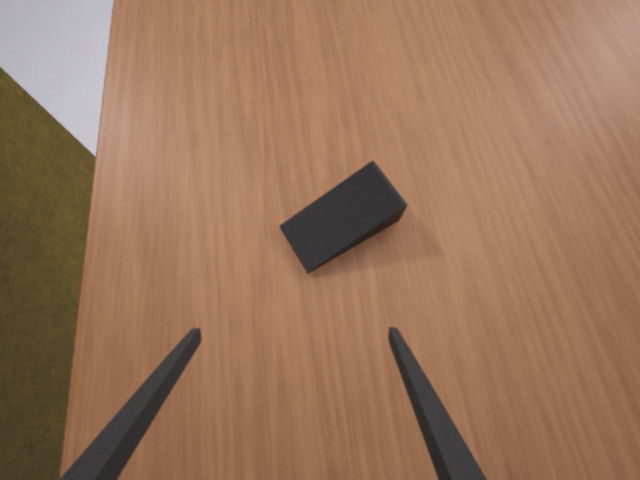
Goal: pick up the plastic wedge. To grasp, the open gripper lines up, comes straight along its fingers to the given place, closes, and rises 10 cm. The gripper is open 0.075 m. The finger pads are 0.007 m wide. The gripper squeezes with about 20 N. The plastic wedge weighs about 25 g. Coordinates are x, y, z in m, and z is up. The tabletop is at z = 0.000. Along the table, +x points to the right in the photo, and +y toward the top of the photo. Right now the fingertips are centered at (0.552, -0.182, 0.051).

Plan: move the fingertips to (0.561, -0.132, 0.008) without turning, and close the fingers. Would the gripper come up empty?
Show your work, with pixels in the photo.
Open fingertips: (252, 250) and (383, 250)
Their height above the table: 0.008 m
Way in: clear.
The fingers overlap it by 0.002 m from their tips.
They only catch its edge, so the first finger pushes it aside.
Answer: Yes.

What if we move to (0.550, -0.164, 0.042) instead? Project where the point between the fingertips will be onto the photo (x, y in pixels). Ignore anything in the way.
(293, 295)

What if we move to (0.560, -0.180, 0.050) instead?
(313, 328)

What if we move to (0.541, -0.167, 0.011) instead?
(280, 311)
